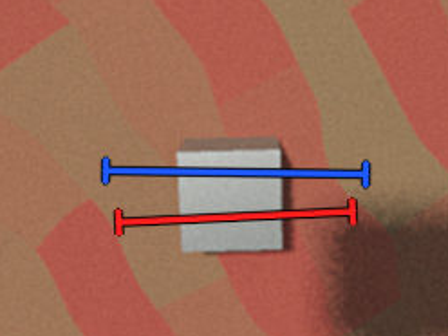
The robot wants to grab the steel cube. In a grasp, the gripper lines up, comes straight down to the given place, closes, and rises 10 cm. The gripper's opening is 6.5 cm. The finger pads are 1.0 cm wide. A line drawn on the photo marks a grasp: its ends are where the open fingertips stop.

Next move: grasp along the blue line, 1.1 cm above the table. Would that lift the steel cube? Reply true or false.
true
